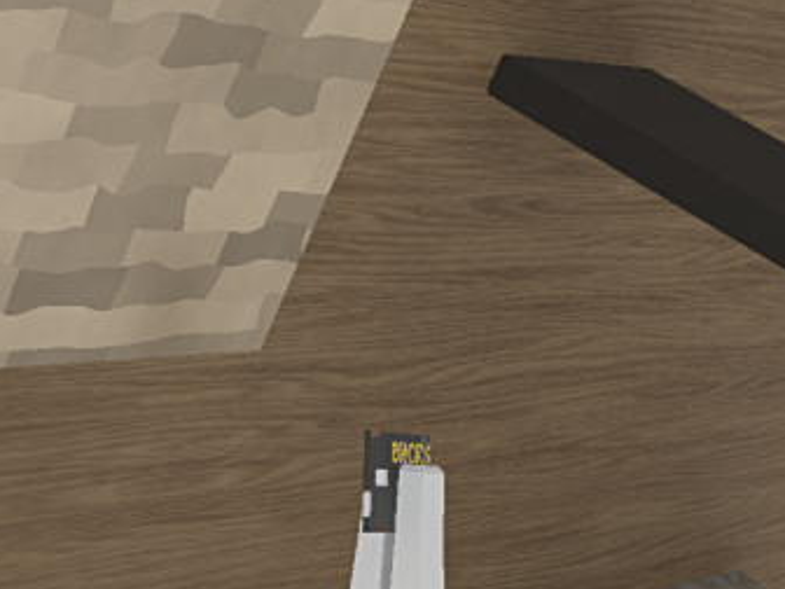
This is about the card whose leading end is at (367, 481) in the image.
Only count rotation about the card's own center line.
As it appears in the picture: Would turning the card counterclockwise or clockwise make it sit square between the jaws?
Clockwise

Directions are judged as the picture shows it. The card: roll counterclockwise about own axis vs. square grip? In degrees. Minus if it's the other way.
3

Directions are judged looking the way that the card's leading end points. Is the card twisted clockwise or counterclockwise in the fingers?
Clockwise
